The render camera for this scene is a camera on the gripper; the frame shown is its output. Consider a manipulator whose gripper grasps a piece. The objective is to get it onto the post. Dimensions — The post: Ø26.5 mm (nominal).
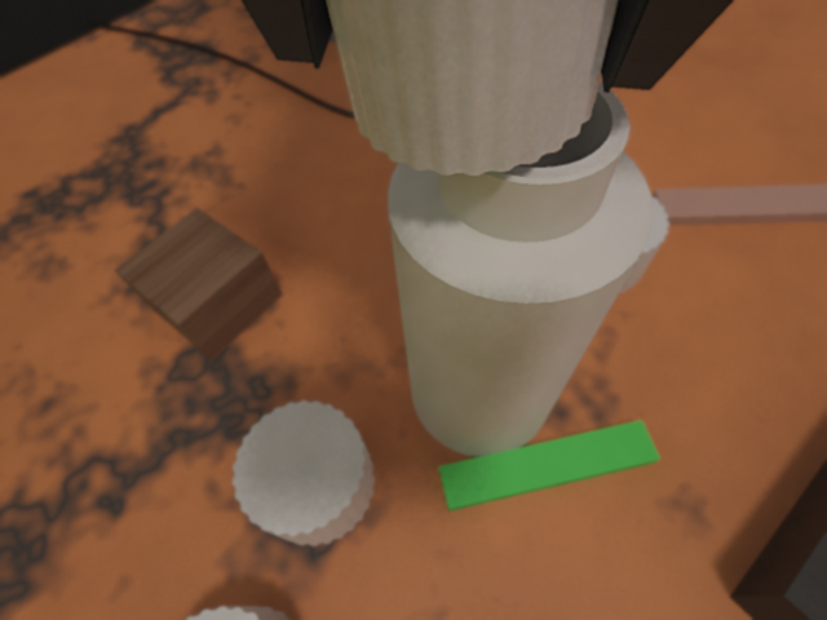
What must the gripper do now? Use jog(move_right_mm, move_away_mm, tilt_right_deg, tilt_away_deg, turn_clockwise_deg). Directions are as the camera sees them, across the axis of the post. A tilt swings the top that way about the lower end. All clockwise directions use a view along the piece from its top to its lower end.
jog(8.8, -0.5, 4, 0, 0)
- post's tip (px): [532, 113]
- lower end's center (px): [471, 93]
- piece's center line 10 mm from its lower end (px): [470, 18]
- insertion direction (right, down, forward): [0.04, 0.52, 0.85]
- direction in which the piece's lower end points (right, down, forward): [0.11, 0.53, 0.84]
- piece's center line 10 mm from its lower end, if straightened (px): [475, 18]
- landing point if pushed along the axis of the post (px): [470, 107]
